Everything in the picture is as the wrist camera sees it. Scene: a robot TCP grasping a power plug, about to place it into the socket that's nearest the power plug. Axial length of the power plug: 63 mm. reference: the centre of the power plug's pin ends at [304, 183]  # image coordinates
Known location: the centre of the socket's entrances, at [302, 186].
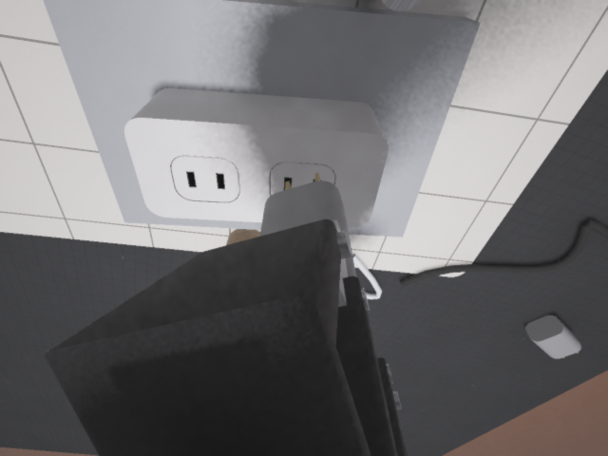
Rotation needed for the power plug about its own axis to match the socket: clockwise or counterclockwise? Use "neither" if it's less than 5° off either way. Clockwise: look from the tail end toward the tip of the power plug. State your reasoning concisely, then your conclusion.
Across its tip, its midline runs from [288, 187] to [320, 178]
Matched to the socket, that would run from [287, 182] to [320, 184]
So it's rolled about 22° counterclockwise
Final answer: clockwise
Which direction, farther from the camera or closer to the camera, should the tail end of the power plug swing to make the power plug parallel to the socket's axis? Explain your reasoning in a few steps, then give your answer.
If it were straight, the power plug would be seen about 32° from end-on
It's seen about 30° from end-on
Its tail end leans 32 - 30 = 2° closer to the camera, so its tip points farther from the camera
Final answer: farther
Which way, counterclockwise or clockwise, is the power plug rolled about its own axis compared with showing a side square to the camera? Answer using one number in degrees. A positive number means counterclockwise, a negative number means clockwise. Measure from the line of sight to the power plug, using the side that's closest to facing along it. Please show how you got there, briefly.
Across its tip, its midline runs from [288, 187] to [320, 178]
Square to the camera, that would run from [287, 183] to [320, 183]
So it's rolled about 18° counterclockwise
Final answer: 18
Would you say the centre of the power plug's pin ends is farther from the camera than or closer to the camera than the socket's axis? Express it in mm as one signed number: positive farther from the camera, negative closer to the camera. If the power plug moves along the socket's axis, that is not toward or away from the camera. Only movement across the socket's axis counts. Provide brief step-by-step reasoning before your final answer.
Tip at [304, 183], socket at [302, 186]
Gap along the axis ≈ 6.4 mm
Pushed straight in, it lands at [304, 175]
Its miss has a component of 10.8 px closer to the camera
Scale that way ≈ 1.94 px/mm
Offset = 10.8 / 1.94 = 5.6 mm
Final answer: -5.6
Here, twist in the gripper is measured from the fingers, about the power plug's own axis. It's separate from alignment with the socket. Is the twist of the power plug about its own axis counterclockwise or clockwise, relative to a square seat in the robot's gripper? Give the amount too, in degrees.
0°
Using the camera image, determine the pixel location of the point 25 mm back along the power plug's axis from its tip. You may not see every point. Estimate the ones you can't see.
[304, 218]
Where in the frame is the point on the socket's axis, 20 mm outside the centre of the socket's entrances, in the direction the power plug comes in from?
[302, 213]
